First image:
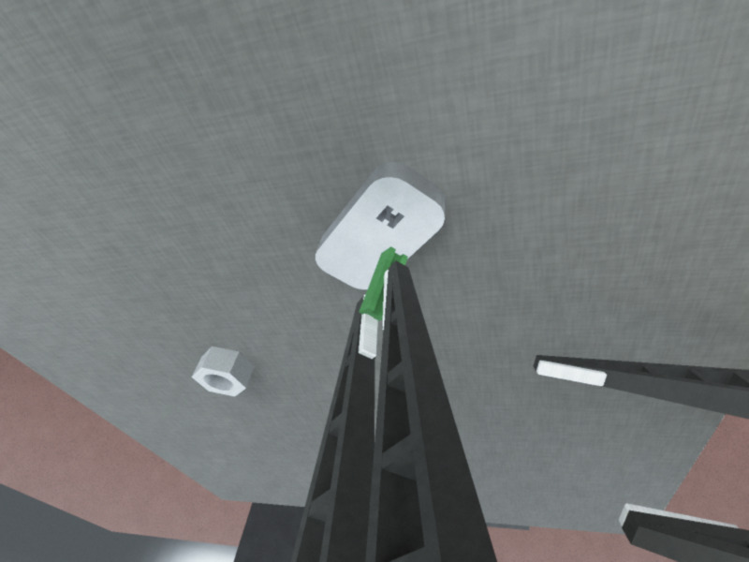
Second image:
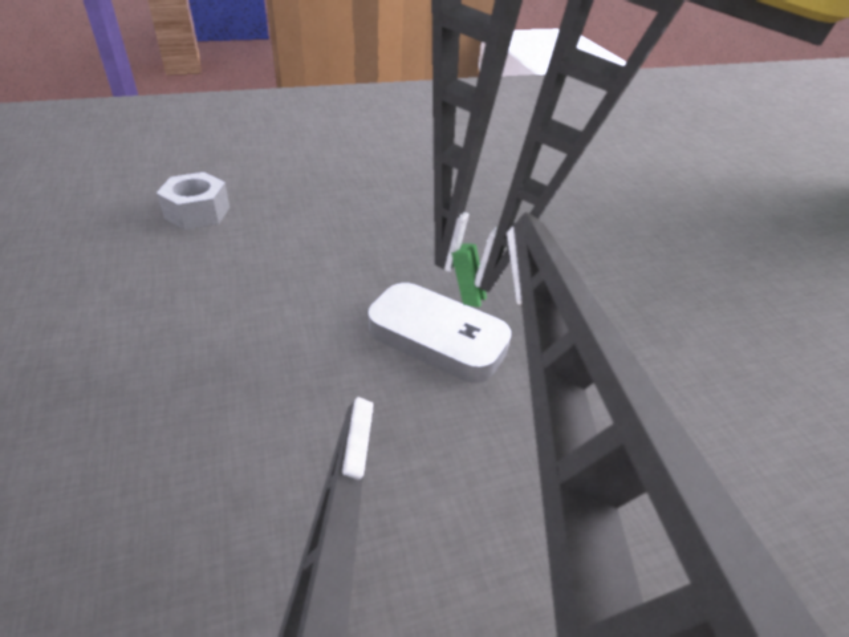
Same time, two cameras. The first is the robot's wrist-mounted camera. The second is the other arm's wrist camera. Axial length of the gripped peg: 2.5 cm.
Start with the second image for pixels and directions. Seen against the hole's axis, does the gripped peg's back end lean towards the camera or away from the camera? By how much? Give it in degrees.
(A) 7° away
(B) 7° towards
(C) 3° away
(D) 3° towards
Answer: A

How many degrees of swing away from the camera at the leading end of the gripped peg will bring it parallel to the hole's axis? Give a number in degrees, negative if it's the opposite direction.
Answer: +7

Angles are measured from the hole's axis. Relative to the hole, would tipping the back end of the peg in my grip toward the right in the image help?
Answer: Yes

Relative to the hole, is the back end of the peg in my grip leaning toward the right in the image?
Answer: No

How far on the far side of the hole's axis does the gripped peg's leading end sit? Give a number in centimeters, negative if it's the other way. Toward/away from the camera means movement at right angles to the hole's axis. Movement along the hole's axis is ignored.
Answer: -0.42
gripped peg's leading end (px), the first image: (394, 254)
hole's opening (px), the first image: (390, 217)
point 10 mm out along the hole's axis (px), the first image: (387, 233)
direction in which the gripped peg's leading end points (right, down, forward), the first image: [0.32, -0.85, 0.43]
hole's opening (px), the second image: (469, 330)
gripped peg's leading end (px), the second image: (475, 301)
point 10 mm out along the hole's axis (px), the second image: (472, 314)
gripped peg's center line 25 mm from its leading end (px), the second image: (463, 248)
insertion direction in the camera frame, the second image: [-0.06, 0.74, 0.67]
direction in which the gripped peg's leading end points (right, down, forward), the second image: [0.23, 0.82, 0.52]
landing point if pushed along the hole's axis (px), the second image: (469, 337)
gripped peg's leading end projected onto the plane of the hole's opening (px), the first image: (400, 219)

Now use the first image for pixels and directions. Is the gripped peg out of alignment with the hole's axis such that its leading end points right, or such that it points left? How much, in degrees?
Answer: right, 9°
